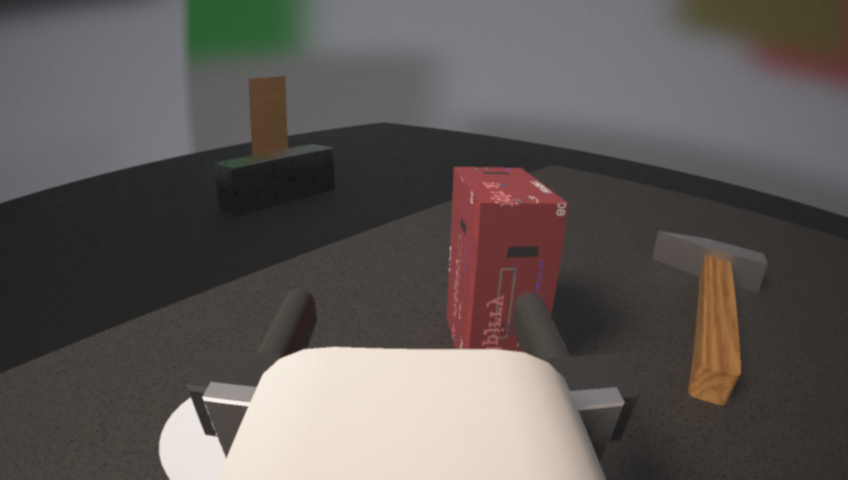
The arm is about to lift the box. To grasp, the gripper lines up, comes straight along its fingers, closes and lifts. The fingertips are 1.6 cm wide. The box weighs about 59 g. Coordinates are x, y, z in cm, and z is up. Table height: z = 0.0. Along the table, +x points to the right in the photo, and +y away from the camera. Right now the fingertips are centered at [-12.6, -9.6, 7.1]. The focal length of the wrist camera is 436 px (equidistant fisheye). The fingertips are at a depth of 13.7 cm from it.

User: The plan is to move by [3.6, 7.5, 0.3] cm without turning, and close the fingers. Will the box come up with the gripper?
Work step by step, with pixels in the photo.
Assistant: Open fingertips: [426, 222] and [555, 225]
Their height above the table: 7.5 cm
Way in: clear.
The fingers overlap it by 2.9 cm from their tips.
Width at the pads: 3.9 cm
Once gripped, the pads press on it head-on.
Weight: about 59 g
Center of mass: [496, 271]
The pads can hold that.
Answer: Yes

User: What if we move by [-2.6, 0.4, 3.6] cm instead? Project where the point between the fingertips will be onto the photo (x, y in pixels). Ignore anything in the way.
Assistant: [329, 197]

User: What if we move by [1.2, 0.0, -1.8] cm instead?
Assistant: [450, 355]

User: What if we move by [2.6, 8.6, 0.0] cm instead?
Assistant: [469, 221]

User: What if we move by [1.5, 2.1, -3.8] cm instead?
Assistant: [450, 364]

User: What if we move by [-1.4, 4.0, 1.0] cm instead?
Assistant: [381, 235]

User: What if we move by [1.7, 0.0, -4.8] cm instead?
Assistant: [459, 417]

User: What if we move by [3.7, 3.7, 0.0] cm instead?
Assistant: [508, 263]
